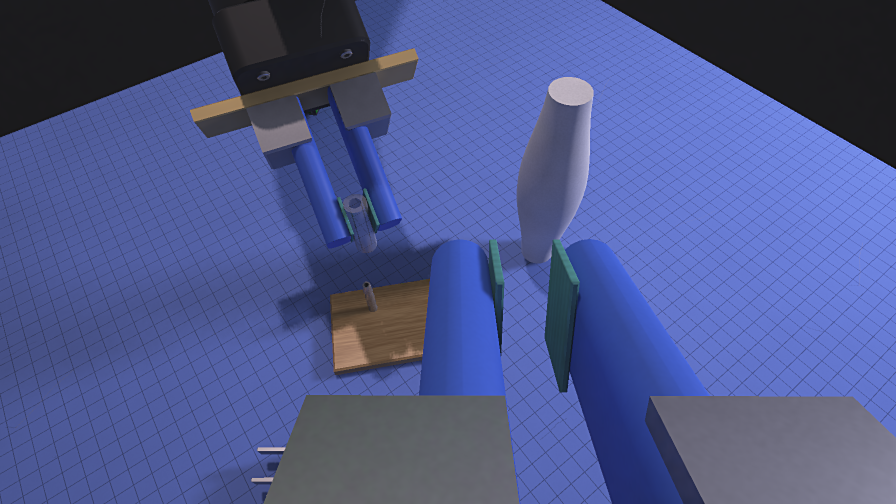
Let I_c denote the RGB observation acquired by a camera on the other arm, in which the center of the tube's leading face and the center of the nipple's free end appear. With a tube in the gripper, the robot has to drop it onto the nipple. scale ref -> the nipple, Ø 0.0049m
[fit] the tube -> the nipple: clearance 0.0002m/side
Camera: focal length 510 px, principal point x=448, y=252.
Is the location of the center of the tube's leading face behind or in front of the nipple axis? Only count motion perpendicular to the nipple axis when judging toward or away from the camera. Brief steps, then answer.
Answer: Lower end at x=366, y=244, nipple at x=366, y=284
Gap along the axis ≈ 27.2 mm
Pushed straight on, it lands at x=374, y=275
Its miss has a component of 6.7 px away from the viewer
Scale that way ≈ 1.64 px/mm
Offset = 6.7 / 1.64 = 4.1 mm
Final answer: Behind
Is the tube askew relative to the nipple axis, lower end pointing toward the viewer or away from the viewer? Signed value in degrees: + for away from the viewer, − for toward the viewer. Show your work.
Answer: Lower end at x=366, y=244
30 mm back along its center line: x=355, y=205
If it were straight, that would be at x=355, y=202
The difference has a component of 2.6 px toward the viewer
At about 1.79 px/mm, that's 2.6 / 1.79 = 1.5 mm
Its upper end leans asin(1.5 / 30) = 3° that way, so its lower end points away from the viewer
Final answer: 3
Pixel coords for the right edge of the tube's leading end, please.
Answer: x=376, y=241
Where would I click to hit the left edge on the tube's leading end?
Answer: x=356, y=247
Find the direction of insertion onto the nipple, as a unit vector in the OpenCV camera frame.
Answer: [0.02, 0.57, 0.82]
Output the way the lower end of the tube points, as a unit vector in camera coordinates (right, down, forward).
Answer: [0.02, 0.53, 0.85]
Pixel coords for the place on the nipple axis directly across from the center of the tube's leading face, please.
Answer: x=357, y=254
